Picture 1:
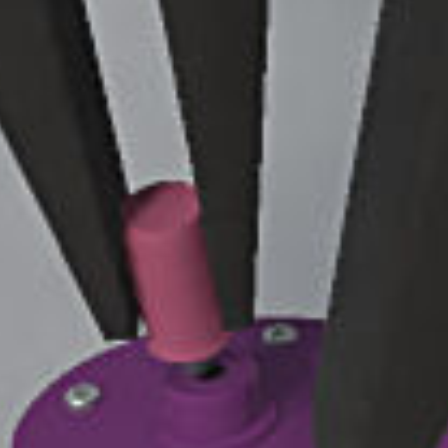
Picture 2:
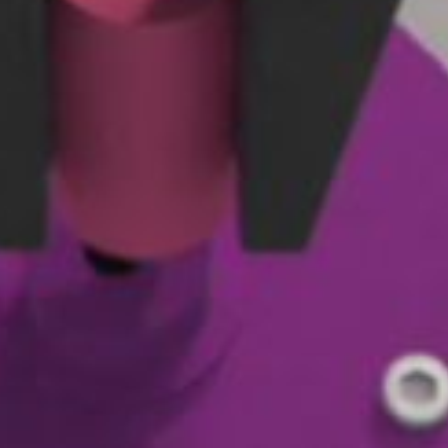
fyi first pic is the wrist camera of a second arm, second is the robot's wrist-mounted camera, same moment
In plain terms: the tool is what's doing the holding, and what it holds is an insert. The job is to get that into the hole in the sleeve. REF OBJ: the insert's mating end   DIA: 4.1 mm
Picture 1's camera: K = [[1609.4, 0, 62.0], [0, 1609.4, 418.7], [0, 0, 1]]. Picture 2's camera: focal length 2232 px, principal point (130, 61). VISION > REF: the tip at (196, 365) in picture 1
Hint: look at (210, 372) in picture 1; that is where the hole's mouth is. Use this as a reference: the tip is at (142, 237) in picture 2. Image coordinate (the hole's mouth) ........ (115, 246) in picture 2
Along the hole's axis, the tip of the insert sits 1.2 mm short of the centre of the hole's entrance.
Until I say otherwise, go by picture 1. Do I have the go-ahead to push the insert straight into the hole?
No. Tilt the insert's tail end 4° right and 12° farther from the camera, pivoting on its tip. Move the insert 0.0018 m right. Then guide it straight in.
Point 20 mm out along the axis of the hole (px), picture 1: (194, 233)
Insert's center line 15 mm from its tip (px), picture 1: (177, 276)
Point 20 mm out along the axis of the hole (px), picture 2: (97, 100)
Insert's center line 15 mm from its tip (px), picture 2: (143, 83)
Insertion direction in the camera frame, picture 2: [0.04, 0.48, 0.88]
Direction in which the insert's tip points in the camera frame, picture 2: [0.00, 0.66, 0.75]
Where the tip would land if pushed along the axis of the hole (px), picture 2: (143, 245)
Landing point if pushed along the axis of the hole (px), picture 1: (197, 373)

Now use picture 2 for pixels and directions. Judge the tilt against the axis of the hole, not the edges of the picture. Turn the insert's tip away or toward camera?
away

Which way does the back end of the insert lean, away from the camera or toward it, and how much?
Away from the camera, 12 degrees.

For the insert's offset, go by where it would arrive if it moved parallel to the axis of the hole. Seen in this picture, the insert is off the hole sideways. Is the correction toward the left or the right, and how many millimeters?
Toward the left, 1.8 mm
